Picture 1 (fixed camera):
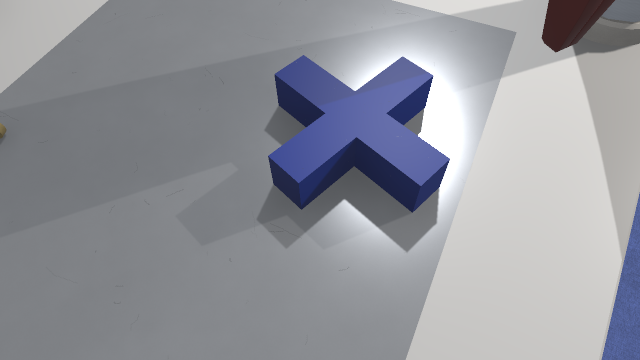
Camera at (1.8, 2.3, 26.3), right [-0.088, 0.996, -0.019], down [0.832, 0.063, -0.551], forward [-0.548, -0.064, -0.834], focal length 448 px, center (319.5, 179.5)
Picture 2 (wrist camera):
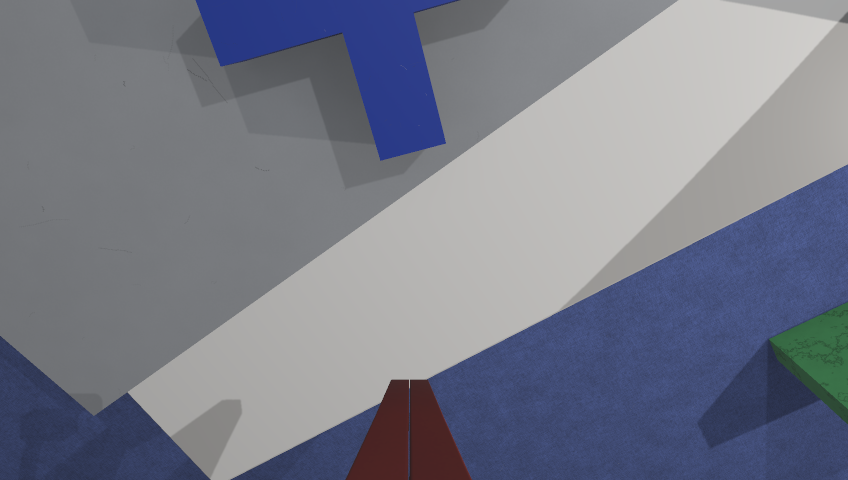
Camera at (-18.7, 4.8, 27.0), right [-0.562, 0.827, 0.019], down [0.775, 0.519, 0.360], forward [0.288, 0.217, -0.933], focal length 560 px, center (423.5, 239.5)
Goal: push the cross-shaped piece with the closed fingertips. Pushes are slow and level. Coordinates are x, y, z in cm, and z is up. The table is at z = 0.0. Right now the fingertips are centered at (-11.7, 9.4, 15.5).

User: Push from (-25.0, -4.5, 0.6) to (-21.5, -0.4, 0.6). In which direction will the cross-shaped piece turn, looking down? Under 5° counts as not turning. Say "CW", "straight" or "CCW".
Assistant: straight
